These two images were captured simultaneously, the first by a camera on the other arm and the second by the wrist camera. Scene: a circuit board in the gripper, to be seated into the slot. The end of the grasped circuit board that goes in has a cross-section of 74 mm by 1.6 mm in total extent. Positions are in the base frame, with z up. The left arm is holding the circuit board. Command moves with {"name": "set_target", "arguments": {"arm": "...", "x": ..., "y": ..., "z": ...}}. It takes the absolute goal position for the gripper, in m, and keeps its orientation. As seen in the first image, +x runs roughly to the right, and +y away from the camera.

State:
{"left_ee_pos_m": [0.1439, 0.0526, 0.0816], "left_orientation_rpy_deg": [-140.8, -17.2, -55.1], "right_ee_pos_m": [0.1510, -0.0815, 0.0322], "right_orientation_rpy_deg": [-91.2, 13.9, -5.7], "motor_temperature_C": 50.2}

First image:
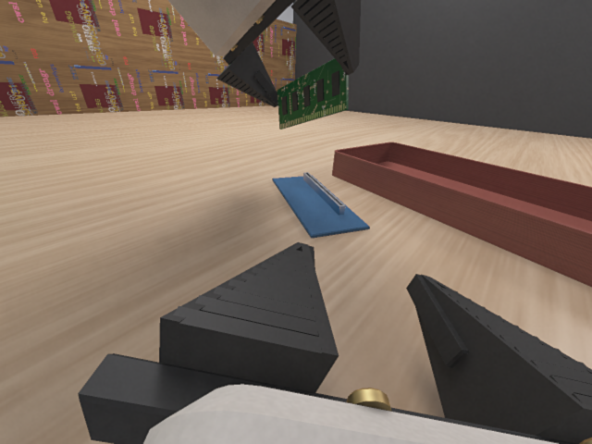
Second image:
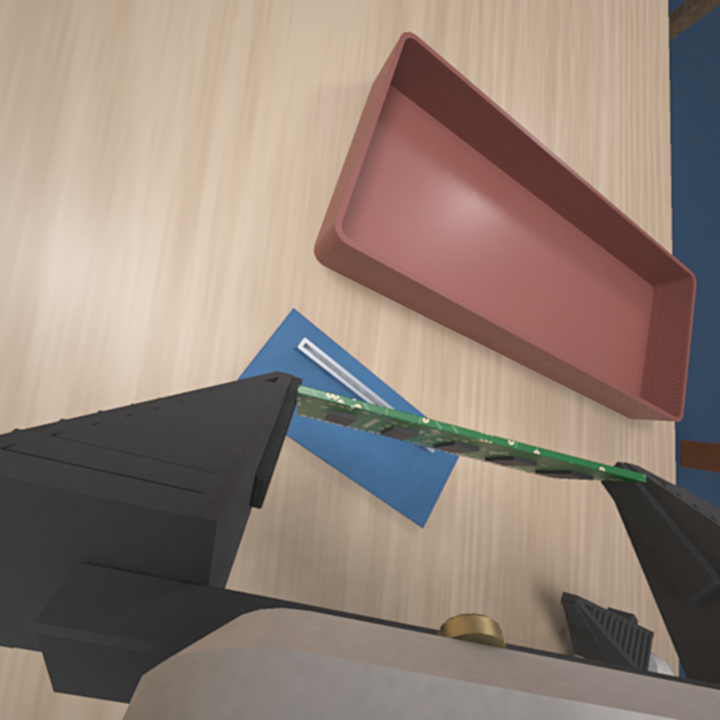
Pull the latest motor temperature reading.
50.2 C

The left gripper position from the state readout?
[0.1439, 0.0526, 0.0816]
